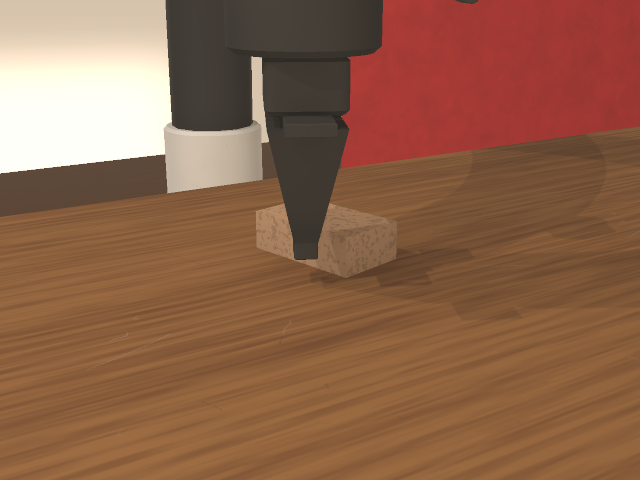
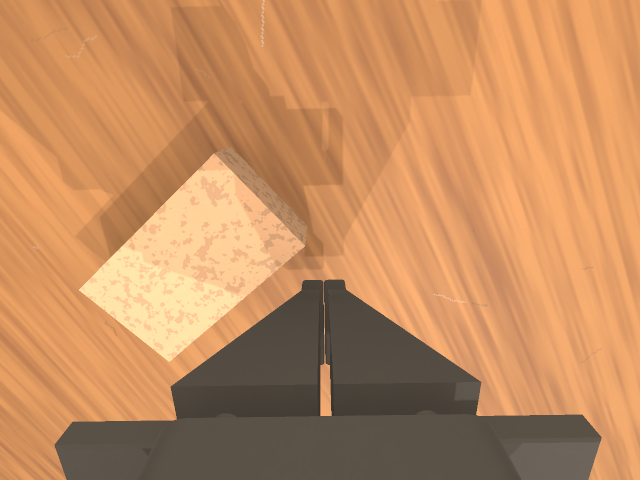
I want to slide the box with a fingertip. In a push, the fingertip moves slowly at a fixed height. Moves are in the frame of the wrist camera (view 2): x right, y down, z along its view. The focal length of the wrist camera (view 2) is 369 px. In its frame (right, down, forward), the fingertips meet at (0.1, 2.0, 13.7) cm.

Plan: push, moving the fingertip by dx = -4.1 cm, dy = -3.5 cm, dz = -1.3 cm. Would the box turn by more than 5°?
Yes

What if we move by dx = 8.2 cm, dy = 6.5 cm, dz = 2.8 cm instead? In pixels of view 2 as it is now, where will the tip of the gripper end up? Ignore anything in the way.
(506, 429)

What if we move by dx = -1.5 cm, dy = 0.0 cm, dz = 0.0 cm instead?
(282, 293)

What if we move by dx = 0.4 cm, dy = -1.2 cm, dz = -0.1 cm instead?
(334, 262)

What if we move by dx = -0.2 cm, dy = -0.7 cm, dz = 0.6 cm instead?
(319, 273)

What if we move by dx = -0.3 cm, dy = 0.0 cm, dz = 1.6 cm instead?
(315, 287)
